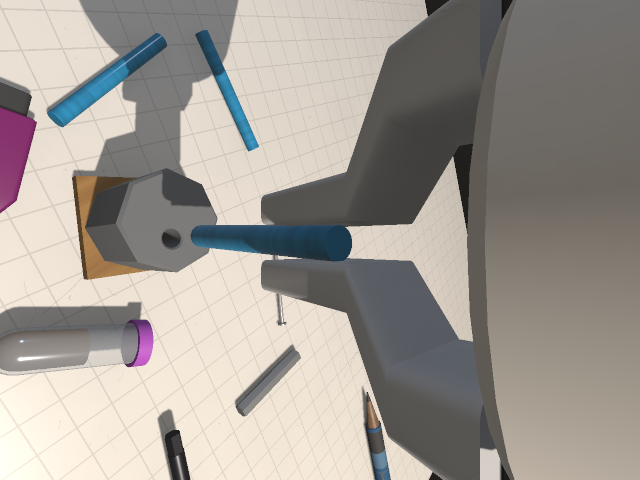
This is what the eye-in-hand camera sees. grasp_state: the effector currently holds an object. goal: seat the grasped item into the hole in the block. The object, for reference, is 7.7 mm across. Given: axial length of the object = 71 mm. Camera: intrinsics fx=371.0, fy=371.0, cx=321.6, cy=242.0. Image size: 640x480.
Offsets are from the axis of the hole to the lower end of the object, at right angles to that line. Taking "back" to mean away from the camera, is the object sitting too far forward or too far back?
too far forward
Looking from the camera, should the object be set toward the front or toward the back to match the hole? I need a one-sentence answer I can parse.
It should be set toward the back.
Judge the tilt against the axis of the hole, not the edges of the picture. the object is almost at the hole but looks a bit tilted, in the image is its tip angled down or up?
its tip is angled up.
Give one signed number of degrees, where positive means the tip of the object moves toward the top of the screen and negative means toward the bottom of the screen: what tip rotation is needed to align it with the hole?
-3
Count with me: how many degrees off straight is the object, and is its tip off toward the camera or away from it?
7 degrees, away from the camera.
